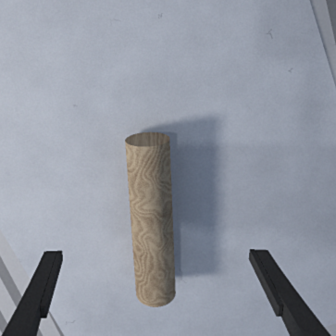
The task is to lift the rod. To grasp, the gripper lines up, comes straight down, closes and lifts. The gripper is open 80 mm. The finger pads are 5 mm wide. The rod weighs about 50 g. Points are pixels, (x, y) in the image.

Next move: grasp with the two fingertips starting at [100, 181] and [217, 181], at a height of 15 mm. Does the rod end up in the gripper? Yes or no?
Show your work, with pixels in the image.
Way in: clear.
The fingers overlap it by 14 mm from their tips.
Width at the pads: 28 mm
Once gripped, the pads press on it about 5° from head-on.
Weight: about 50 g
Center of mass: [151, 220], 30 mm horizontally from the middle of where it's gripped
The pads can hold that.
Answer: Yes
